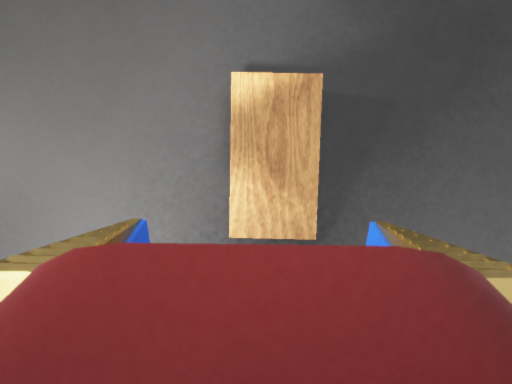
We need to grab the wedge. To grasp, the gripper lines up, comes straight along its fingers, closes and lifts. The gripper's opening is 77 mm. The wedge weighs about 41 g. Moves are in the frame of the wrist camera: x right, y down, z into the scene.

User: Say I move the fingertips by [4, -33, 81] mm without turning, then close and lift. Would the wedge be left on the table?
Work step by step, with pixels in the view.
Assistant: Open fingertips: [201, 163] and [326, 165]
Their height above the table: 8 mm
Way in: clear.
The fingers overlap it by 6 mm from their tips.
Width at the pads: 54 mm
Once gripped, the pads press on it head-on.
Weight: about 41 g
Center of mass: [274, 139]
The pads can hold that.
Answer: No.

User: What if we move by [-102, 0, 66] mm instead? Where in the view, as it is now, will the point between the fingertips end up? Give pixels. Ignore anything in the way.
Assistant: [77, 219]

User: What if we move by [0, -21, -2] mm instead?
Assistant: [257, 176]

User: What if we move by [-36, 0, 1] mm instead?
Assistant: [155, 235]

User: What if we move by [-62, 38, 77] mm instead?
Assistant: [154, 280]

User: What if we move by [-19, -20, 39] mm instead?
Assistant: [217, 182]

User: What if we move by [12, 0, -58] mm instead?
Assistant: [332, 286]

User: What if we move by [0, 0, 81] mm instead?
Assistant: [257, 217]
